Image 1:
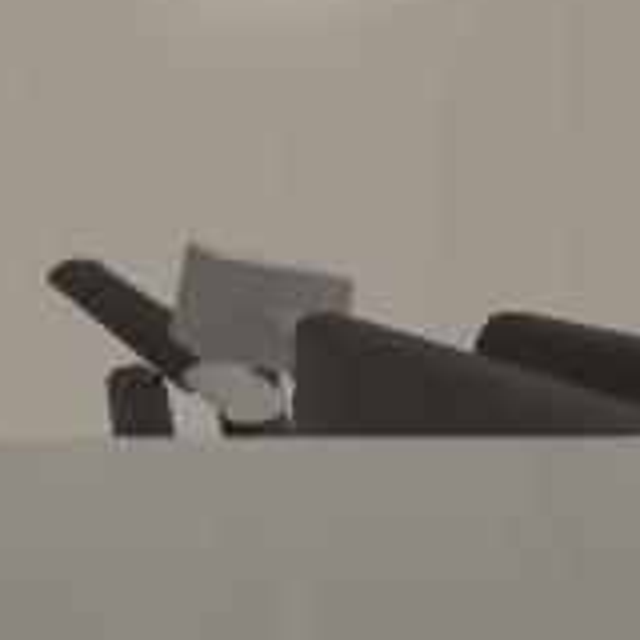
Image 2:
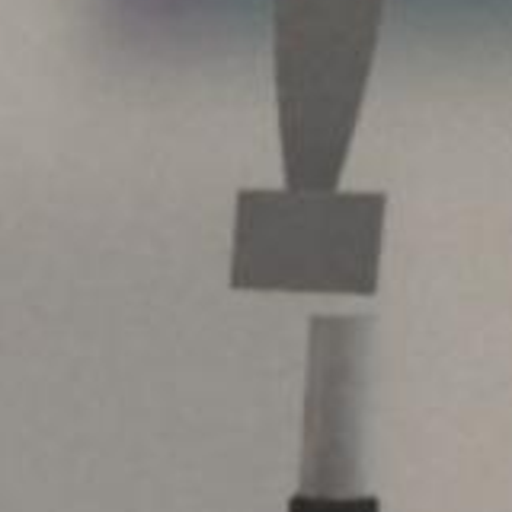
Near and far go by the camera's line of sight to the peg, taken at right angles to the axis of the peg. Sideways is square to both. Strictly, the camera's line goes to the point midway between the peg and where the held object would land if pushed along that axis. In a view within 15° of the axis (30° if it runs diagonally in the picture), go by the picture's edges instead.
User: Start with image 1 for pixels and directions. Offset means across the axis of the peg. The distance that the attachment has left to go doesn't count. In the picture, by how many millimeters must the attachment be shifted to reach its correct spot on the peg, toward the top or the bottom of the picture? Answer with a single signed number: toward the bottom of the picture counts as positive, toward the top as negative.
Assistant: +13.3 mm

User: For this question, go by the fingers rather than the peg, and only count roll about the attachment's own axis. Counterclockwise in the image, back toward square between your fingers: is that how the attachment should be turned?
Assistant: Yes

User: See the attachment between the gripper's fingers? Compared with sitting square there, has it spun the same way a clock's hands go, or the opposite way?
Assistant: It has spun the same way as a clock's hands, by 9.5°.

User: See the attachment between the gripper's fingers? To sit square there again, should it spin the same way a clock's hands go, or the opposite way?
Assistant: It should spin the opposite way to a clock's hands, by 9.5°.

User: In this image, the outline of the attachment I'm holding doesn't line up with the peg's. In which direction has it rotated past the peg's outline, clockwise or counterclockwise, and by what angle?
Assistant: Clockwise, 20.3°.

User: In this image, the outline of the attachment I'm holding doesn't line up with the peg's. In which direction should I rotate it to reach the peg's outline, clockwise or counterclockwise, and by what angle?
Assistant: Counterclockwise, 20.3°.

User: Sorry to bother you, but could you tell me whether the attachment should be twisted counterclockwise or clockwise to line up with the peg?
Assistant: Counterclockwise

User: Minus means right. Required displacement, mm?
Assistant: -2.6 mm

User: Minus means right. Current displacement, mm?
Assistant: 2.6 mm

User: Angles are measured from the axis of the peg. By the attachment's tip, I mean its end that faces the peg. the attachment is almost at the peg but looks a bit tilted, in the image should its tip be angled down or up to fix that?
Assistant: its tip should be angled down.

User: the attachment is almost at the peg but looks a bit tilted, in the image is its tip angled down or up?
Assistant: its tip is angled up.

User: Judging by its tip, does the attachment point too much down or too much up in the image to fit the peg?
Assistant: up
